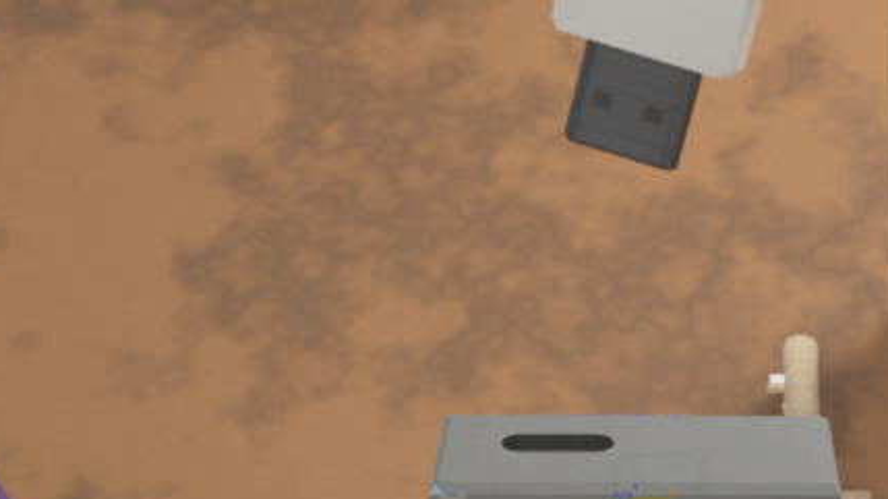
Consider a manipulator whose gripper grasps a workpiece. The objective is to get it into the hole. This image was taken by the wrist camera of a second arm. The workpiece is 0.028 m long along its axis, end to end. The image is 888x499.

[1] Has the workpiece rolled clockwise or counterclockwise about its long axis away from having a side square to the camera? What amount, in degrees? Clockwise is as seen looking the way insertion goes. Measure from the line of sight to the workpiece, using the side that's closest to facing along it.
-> Clockwise, 12°
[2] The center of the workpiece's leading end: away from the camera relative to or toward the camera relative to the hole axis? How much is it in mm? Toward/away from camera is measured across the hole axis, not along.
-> Toward, 1.7 mm
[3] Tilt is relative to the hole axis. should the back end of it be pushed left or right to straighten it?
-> left
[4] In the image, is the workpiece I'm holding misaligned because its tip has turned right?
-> No
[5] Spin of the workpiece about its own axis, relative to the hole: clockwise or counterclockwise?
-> Clockwise
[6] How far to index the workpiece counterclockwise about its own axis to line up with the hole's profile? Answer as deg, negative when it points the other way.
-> 15
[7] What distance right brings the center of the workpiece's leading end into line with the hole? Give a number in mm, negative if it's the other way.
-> -4.9
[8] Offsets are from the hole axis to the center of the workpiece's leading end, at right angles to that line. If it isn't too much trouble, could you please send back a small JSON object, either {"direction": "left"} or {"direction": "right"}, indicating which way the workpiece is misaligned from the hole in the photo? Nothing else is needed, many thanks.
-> {"direction": "right"}
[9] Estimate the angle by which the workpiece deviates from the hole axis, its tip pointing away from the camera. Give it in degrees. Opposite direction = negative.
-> -9
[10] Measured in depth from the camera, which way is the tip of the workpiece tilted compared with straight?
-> Toward the camera
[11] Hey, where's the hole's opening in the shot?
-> (557, 442)
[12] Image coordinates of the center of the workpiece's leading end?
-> (619, 154)
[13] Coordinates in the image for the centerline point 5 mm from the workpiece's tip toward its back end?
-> (638, 81)
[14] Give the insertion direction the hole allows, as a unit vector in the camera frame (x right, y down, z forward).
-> [0.00, 0.85, 0.53]
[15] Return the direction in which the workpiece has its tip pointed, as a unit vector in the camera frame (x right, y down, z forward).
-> [-0.26, 0.89, 0.37]
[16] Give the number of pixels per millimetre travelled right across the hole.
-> 13.0
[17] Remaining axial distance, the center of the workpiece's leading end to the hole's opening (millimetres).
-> 23.4 mm
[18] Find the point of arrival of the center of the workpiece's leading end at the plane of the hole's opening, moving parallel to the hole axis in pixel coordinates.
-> (621, 452)
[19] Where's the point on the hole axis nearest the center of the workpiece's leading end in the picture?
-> (549, 146)
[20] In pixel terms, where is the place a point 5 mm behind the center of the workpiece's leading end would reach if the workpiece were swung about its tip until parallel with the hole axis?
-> (619, 82)
